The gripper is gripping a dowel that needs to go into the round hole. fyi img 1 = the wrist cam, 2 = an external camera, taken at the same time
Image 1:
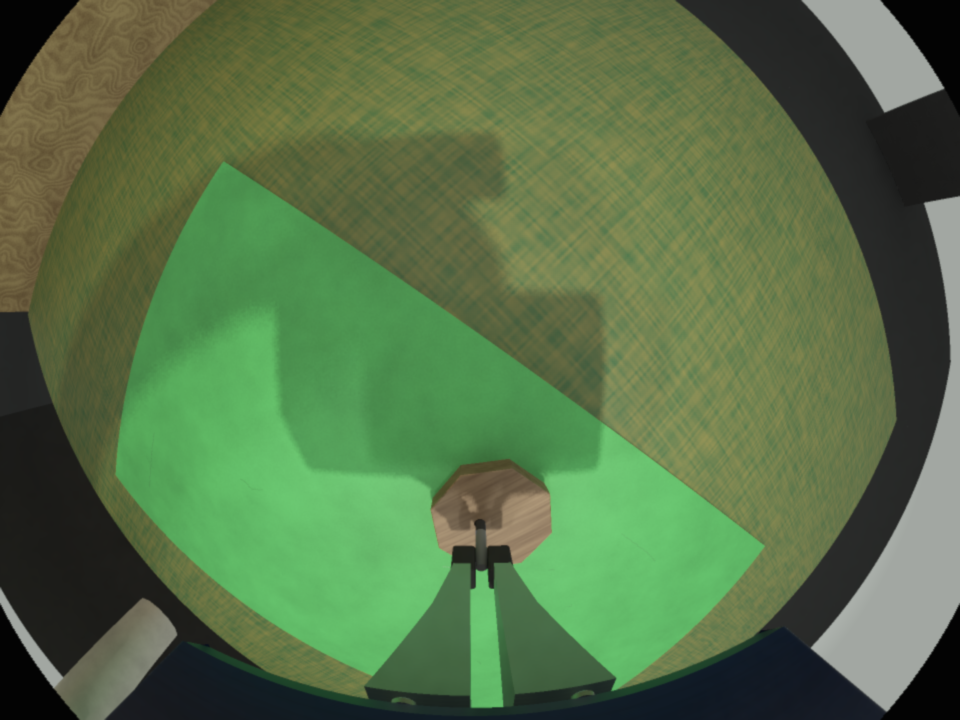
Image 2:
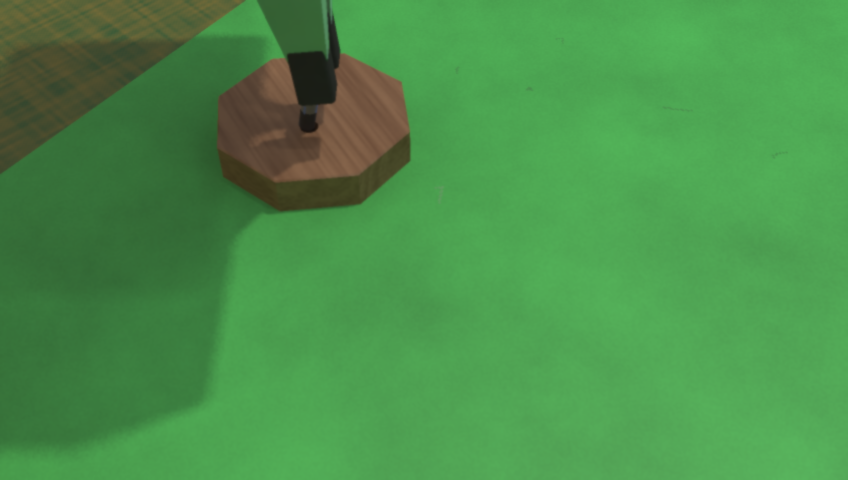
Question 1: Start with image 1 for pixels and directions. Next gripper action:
Tilt the dowel's back end 2.3° to the right and 10.4° nearer to the camera, pivoting on its tip. Shift the dowel 1 mm further from the camera. Then guide it straight in.
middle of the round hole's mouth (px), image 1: (479, 523)
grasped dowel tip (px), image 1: (480, 523)
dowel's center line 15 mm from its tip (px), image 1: (481, 545)
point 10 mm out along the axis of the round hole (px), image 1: (480, 535)
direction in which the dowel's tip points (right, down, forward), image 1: [-0.02, -0.27, 0.96]
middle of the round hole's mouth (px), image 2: (309, 126)
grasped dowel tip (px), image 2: (306, 124)
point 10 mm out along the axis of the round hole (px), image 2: (306, 100)
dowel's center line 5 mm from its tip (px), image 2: (308, 112)
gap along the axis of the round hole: 1 mm
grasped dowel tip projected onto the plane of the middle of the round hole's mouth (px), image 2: (307, 126)
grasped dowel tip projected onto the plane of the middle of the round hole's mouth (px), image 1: (480, 522)
